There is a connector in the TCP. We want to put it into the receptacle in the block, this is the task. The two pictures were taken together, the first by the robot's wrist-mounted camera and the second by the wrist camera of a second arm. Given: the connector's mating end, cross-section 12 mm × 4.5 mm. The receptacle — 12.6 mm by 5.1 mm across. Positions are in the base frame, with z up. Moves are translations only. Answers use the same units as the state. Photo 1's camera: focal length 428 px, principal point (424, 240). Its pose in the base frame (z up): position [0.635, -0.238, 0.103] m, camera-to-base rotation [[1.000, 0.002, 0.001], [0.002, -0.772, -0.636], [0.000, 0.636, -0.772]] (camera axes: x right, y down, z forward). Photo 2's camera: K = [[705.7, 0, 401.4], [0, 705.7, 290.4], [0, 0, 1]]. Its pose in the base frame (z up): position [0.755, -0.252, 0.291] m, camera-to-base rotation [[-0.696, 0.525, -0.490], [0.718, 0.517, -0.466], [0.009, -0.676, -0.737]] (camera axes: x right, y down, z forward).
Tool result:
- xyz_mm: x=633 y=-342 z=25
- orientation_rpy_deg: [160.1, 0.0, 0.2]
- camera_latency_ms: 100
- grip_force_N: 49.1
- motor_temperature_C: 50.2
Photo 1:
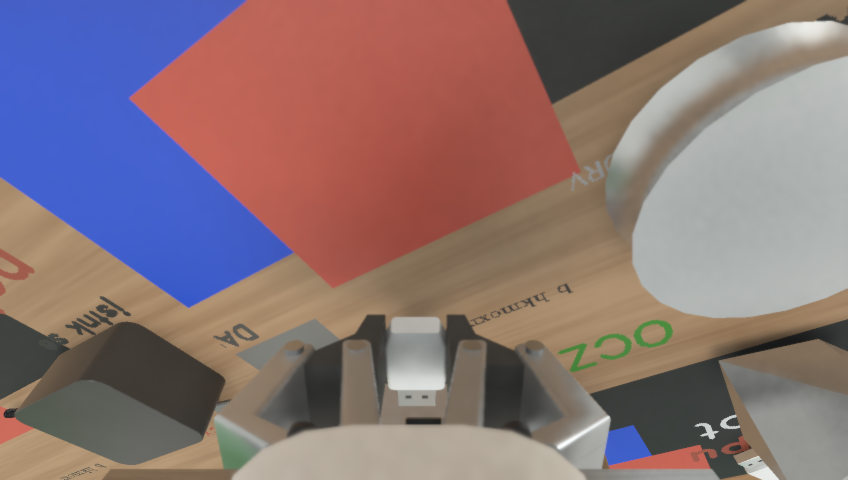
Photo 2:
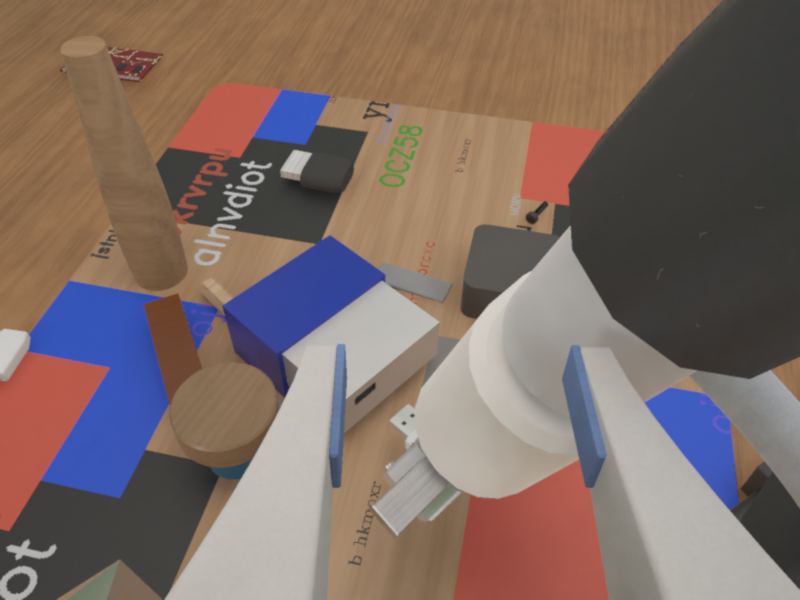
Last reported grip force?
49.1 N
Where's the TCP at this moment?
x=633 y=-342 z=25
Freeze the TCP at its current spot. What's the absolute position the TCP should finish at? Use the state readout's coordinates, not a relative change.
x=633 y=-342 z=25
